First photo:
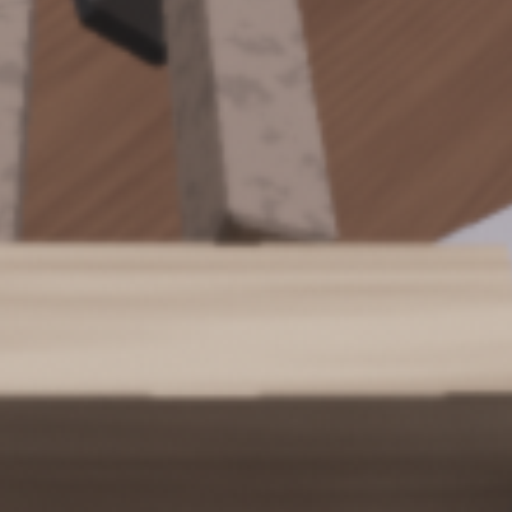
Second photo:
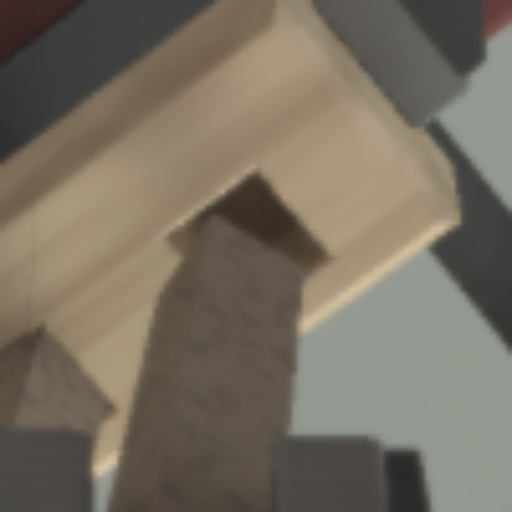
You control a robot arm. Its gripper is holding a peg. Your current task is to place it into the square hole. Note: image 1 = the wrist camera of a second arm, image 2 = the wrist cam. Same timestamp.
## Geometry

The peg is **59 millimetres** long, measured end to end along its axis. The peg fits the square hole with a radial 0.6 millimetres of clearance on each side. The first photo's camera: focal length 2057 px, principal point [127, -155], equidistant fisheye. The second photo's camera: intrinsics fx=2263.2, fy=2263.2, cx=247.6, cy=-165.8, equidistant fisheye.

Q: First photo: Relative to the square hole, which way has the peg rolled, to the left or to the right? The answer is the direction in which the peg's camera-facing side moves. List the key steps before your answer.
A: Across its tip, its midline runs from [215, 258] to [308, 281]
Matched to the square hole, that would run from [211, 271] to [312, 268]
So it's rolled about 20° to the right
Answer: right
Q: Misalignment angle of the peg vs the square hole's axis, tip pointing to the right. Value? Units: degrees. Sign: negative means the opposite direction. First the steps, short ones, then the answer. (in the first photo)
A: Tip at [262, 269]
30 mm back along its center line: [233, 38]
If it were straight, that would be at [245, 38]
The difference has a component of 11.8 px to the left
At about 11.34 px/mm, that's 11.8 / 11.34 = 1.0 mm
Its tail end leans asin(1.0 / 30) = 2° that way, so its tip points to the right
Answer: 2
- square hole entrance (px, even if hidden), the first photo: [277, 330]
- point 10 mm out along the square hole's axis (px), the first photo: [270, 239]
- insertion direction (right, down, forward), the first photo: [0.00, 0.52, -0.86]
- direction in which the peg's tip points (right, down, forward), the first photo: [0.03, 0.52, -0.86]
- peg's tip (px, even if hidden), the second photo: [231, 279]
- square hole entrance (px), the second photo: [246, 248]
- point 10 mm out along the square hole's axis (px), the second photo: [242, 293]
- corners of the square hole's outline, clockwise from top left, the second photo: [163, 238], [255, 170], [329, 257], [237, 323]
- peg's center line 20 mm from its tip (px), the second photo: [213, 386]
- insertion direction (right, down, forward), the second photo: [0.03, -0.20, 0.98]
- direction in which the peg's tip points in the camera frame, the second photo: [0.06, -0.22, 0.97]
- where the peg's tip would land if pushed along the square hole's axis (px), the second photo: [234, 246]
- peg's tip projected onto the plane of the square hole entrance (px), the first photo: [266, 336]
